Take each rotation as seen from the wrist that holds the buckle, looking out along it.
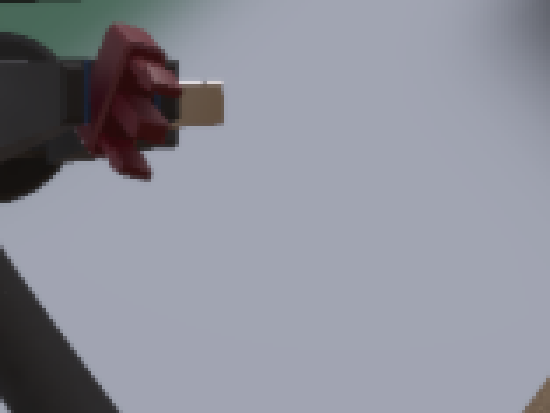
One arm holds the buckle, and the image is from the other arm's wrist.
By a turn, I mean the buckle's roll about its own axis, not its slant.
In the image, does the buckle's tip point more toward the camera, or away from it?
Toward
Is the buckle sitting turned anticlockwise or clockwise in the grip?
Anticlockwise
